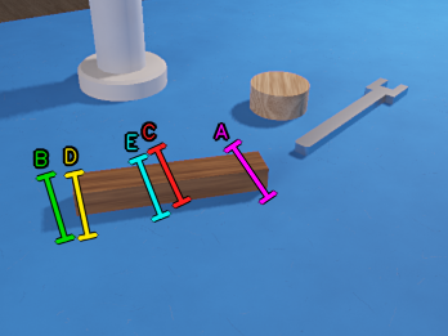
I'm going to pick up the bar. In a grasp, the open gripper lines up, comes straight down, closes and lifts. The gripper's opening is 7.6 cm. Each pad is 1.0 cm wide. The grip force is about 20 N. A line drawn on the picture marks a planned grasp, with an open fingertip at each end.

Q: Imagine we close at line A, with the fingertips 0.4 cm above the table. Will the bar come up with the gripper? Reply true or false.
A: true
